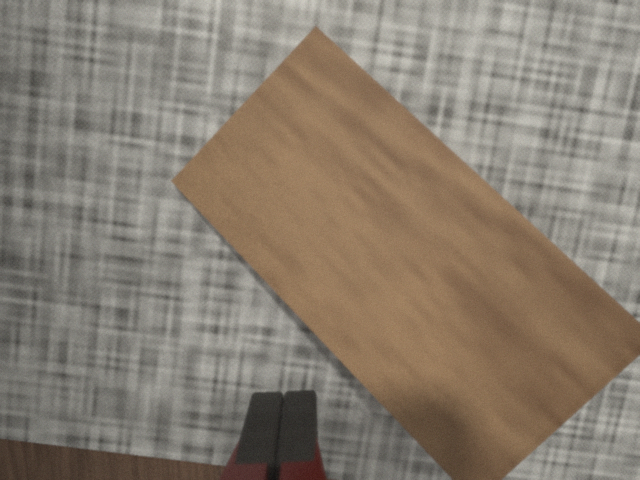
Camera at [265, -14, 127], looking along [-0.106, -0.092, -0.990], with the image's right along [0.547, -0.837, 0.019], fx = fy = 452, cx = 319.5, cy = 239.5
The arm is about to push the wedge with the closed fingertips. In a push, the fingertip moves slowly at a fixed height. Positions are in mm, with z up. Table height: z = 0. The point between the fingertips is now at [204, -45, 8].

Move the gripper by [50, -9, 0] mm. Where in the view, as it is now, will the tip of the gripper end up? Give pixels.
[413, 293]

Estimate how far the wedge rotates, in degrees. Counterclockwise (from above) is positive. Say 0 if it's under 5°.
0
